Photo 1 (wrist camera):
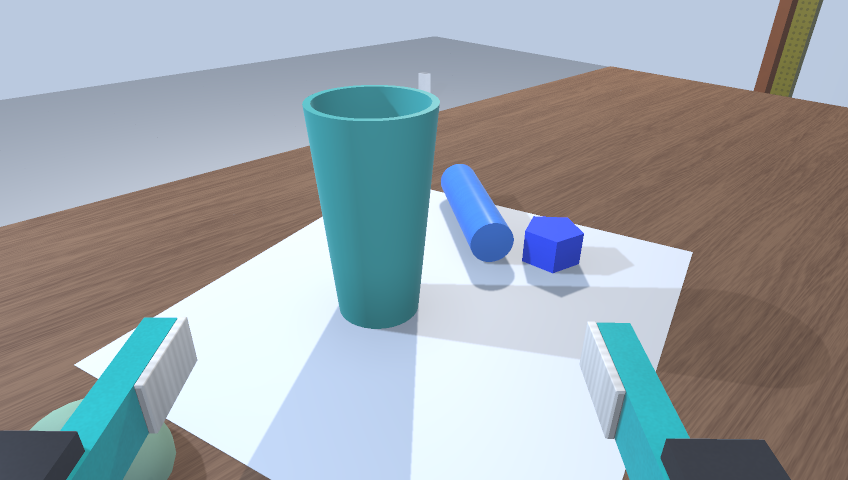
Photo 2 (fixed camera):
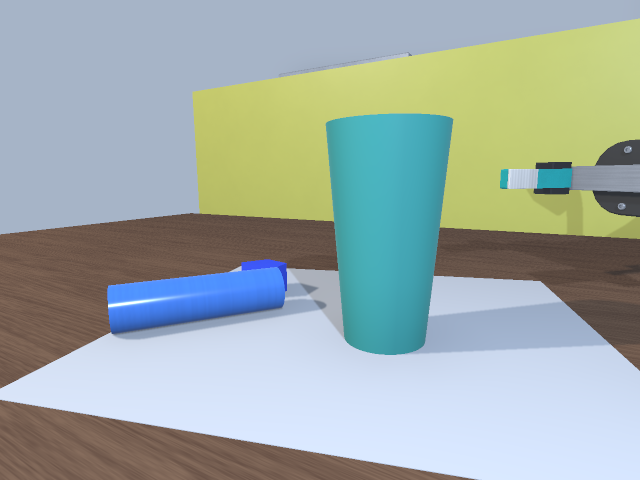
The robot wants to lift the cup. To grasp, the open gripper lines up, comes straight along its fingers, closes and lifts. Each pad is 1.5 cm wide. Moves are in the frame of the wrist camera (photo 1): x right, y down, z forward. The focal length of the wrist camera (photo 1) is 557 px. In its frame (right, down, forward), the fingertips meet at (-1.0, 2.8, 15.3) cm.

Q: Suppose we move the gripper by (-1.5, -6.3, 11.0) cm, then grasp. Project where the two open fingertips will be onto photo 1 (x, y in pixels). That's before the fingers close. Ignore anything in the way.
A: (258, 163) and (485, 166)

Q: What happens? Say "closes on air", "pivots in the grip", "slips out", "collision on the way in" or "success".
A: success
